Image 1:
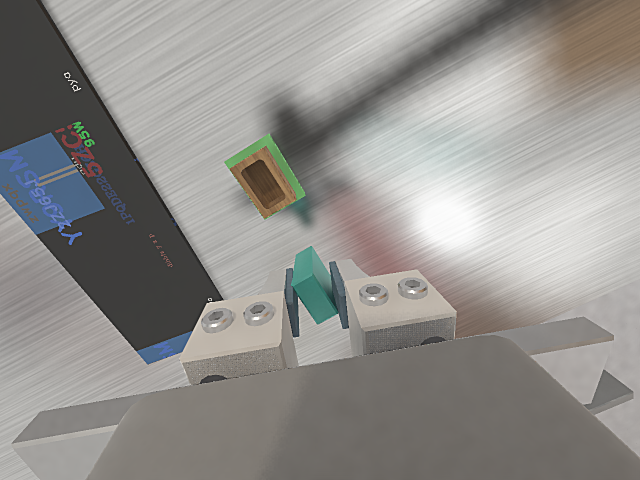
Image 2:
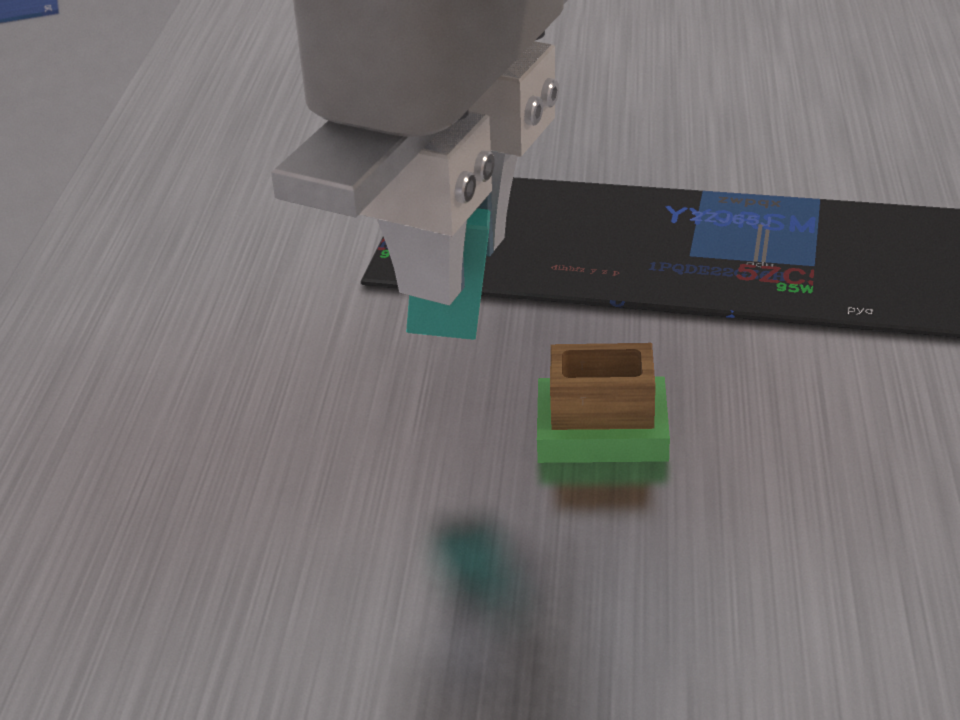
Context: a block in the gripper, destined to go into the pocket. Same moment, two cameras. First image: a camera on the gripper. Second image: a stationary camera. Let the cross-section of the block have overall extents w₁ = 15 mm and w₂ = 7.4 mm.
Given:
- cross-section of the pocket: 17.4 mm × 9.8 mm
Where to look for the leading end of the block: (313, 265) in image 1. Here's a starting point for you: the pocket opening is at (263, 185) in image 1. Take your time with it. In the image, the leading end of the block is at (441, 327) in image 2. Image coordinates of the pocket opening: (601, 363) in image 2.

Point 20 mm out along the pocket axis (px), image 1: (258, 197)
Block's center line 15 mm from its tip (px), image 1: (314, 280)
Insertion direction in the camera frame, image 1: [-0.11, -0.38, 0.92]
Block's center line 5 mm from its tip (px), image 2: (443, 309)
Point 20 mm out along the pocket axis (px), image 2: (601, 289)
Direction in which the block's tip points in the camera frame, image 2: [-0.10, 0.77, 0.63]
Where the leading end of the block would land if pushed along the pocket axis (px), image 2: (445, 367)
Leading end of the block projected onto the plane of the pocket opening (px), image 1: (311, 253)

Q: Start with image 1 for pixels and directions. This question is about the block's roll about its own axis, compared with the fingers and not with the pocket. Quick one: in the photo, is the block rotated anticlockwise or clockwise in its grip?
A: It's rotated anticlockwise in its grip.

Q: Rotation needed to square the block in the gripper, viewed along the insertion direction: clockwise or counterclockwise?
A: Clockwise

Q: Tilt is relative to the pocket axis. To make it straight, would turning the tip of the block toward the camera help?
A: Yes

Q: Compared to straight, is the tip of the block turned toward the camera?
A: No

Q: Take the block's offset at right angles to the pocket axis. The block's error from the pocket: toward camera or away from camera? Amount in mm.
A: Away from camera, 29.1 mm.

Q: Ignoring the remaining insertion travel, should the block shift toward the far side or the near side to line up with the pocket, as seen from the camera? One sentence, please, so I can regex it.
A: It should shift toward the near side.

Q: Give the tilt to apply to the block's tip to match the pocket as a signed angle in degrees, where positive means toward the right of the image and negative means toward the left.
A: -4°

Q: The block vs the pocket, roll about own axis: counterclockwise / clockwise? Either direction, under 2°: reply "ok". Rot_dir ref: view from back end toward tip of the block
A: ok

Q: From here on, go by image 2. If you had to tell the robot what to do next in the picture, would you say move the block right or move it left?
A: I'd say move it right.

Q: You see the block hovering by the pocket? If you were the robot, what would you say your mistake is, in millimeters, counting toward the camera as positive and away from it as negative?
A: -1.2 mm

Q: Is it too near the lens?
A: No
